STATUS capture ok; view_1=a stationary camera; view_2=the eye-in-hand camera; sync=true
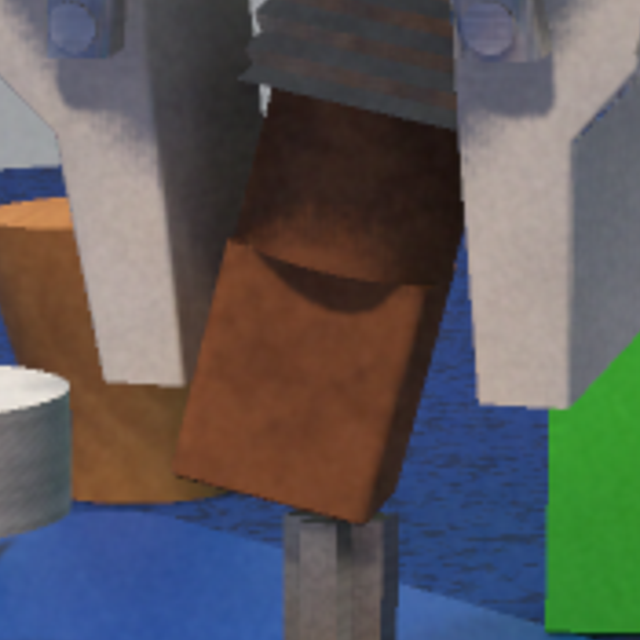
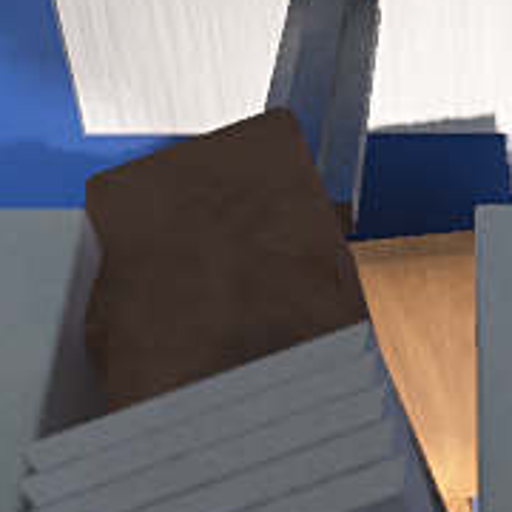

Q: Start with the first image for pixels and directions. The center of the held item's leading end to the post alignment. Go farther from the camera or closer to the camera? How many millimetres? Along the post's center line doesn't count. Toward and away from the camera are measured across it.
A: closer, 3.4 mm

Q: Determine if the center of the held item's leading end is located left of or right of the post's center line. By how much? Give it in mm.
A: left, 5.1 mm

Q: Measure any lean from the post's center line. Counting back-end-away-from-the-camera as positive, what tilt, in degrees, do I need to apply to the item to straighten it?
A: 2 degrees

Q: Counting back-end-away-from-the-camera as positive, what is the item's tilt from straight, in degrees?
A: -2 degrees

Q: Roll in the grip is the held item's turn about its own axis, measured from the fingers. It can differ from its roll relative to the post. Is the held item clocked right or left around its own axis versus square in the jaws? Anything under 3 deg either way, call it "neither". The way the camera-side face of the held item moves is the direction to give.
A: right

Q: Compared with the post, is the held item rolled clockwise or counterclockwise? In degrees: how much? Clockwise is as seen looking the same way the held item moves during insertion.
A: counterclockwise, 15 deg

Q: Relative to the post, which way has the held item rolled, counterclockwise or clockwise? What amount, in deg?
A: counterclockwise, 15 deg

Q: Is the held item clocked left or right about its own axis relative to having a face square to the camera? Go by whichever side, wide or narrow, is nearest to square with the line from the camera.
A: left
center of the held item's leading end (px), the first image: (283, 483)
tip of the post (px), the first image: (340, 514)
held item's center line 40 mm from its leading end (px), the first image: (395, 54)
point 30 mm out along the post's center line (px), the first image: (342, 184)
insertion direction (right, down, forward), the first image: [0.05, 0.96, 0.27]
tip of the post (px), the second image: (298, 218)
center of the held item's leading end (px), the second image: (225, 225)
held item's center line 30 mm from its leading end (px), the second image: (261, 459)
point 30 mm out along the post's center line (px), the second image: (254, 472)
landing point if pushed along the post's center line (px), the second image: (229, 209)
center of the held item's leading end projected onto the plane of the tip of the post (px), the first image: (283, 508)

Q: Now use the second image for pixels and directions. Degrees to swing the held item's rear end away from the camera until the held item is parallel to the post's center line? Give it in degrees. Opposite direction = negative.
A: 7

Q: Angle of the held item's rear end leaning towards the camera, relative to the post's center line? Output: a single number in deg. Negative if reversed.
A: 7
